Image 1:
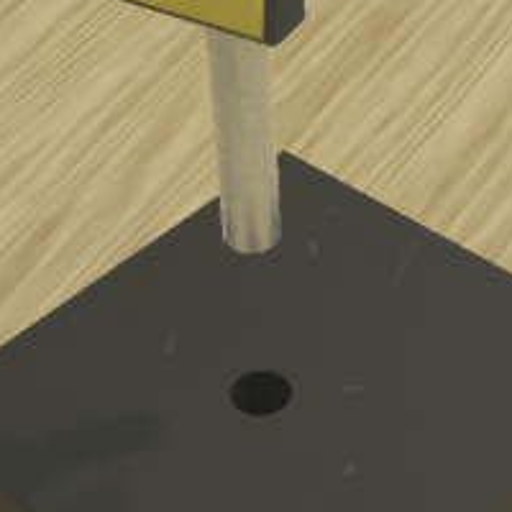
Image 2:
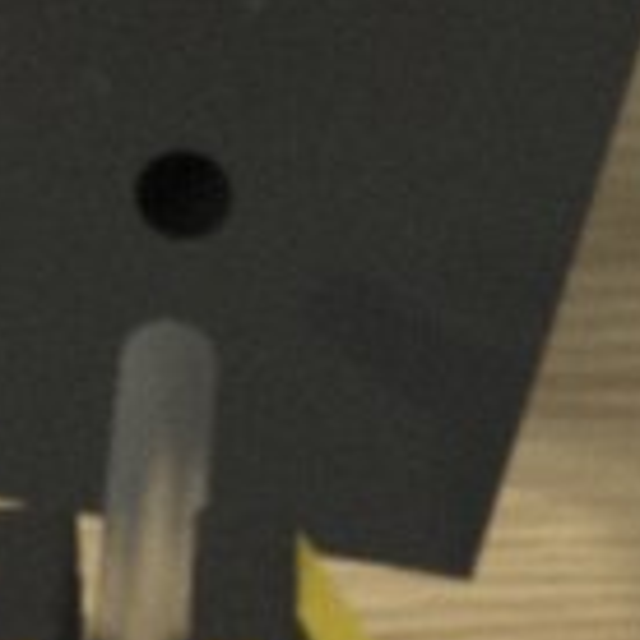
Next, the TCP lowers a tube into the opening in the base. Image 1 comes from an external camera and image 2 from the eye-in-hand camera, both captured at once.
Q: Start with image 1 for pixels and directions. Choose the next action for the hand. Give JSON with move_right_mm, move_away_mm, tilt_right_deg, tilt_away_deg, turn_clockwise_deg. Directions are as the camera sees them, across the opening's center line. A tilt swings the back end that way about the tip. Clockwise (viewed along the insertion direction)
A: {"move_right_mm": -0.5, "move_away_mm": 0.3, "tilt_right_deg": 0, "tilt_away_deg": 0, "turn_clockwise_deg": 0}
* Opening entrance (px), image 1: (260, 393)
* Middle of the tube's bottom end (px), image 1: (252, 234)
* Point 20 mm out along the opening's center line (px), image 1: (251, 277)
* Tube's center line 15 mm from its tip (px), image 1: (244, 130)
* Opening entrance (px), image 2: (183, 195)
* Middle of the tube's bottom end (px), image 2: (168, 361)
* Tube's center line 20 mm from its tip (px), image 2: (155, 516)
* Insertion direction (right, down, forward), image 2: [0.00, -0.63, 0.78]
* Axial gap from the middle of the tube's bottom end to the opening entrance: 27 mm
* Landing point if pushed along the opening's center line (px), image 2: (182, 188)
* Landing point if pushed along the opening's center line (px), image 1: (265, 394)
